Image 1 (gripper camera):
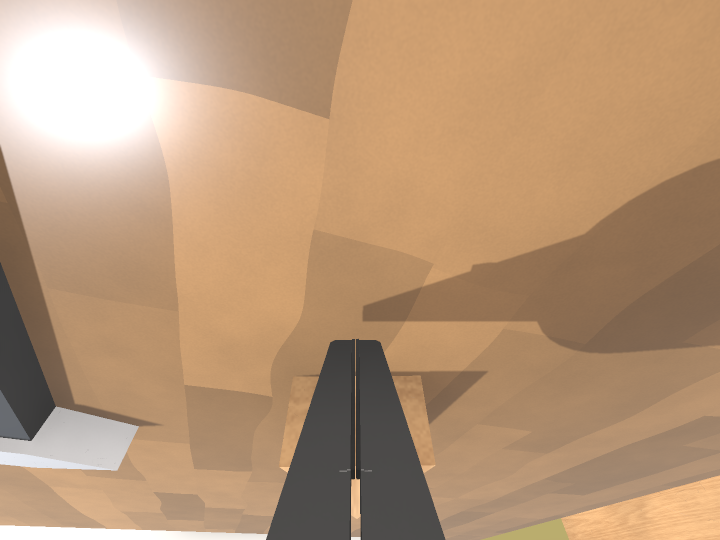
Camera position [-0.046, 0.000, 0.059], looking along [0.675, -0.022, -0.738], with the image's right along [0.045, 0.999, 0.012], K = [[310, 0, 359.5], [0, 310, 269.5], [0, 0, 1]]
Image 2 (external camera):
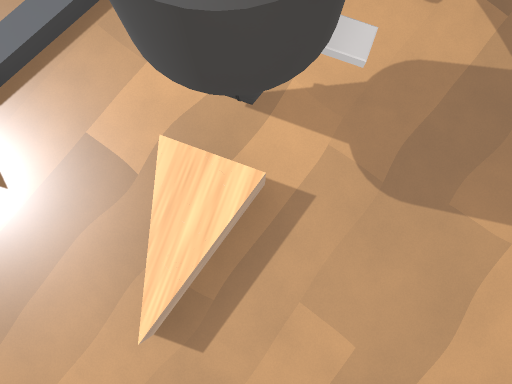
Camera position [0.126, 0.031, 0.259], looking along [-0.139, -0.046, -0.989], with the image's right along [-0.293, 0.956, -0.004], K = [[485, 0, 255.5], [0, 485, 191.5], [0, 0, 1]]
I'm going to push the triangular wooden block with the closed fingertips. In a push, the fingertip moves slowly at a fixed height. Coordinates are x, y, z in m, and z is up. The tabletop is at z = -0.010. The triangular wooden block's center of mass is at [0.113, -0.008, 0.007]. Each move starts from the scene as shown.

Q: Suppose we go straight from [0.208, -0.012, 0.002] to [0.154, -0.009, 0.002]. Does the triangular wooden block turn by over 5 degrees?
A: No.

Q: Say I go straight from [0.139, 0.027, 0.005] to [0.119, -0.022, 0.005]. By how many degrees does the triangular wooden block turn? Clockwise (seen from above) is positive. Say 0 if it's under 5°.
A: 43

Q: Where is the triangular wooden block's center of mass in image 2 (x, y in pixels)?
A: [193, 218]

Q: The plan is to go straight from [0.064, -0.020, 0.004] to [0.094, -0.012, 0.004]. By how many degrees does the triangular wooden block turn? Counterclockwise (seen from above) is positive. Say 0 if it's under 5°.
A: 0

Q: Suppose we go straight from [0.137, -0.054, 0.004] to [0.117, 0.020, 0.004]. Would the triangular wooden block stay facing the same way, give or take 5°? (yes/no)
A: no

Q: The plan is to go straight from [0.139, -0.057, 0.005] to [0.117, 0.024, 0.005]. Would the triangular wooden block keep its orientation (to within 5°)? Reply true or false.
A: false
